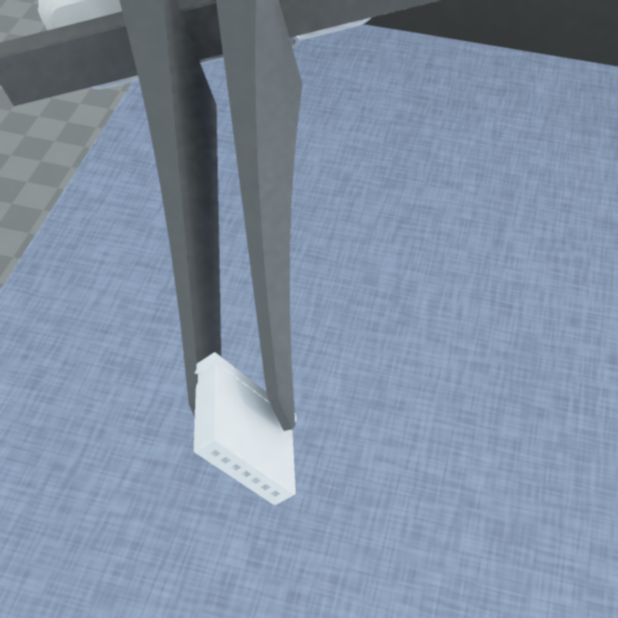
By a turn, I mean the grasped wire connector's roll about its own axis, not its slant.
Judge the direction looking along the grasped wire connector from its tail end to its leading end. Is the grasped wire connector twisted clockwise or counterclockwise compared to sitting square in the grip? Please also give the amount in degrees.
Clockwise, 26°
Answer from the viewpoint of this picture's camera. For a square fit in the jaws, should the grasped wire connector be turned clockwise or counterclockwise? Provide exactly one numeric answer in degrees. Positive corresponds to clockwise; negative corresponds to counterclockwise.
26
